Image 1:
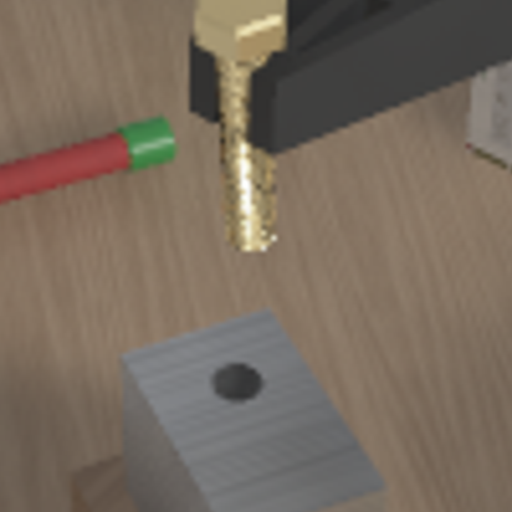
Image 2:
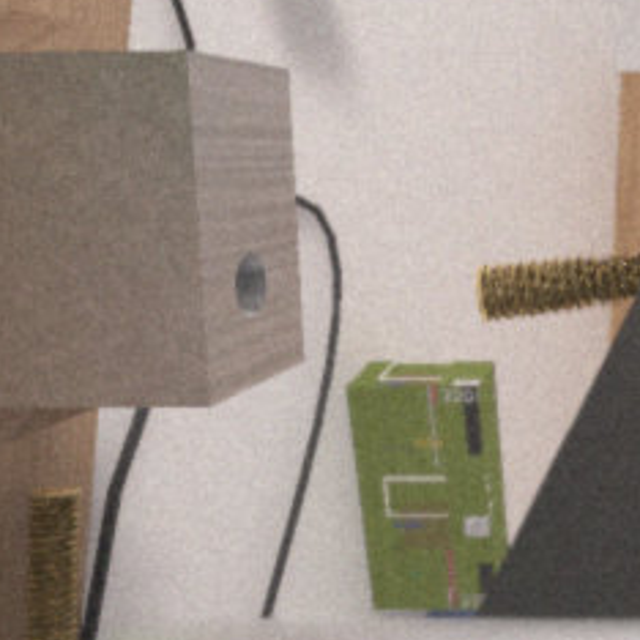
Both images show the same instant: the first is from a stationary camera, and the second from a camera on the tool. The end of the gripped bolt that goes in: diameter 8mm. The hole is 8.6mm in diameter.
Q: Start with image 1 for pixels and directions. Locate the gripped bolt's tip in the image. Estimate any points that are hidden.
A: [249, 234]

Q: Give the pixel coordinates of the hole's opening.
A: [237, 382]

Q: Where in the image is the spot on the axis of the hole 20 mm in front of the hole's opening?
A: [238, 296]

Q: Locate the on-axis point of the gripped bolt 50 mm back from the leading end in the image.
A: [241, 11]

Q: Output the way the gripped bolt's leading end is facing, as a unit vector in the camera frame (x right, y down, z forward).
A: [0.10, 0.66, 0.75]

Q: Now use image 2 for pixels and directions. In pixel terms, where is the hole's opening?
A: [251, 285]

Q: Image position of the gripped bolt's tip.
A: [481, 294]

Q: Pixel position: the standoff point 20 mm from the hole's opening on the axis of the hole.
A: [398, 284]

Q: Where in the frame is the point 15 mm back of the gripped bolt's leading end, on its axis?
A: [594, 281]

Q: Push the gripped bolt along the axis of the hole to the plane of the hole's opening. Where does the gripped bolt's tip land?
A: [243, 295]

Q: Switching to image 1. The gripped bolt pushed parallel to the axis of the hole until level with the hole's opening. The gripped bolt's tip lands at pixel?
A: [247, 374]

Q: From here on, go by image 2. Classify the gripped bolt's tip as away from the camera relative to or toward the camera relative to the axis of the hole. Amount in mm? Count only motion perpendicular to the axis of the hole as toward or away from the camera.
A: toward, 2.2 mm

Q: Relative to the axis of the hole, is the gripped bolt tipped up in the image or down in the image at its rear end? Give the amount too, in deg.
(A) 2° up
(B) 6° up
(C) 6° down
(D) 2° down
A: B

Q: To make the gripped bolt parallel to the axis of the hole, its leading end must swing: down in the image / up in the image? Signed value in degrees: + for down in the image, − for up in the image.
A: -6

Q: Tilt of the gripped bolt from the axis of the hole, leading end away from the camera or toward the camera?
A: toward

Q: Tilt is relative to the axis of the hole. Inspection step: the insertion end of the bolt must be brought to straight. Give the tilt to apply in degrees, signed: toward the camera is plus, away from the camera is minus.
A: -4°

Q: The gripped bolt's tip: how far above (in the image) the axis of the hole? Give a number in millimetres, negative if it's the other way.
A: -1.3
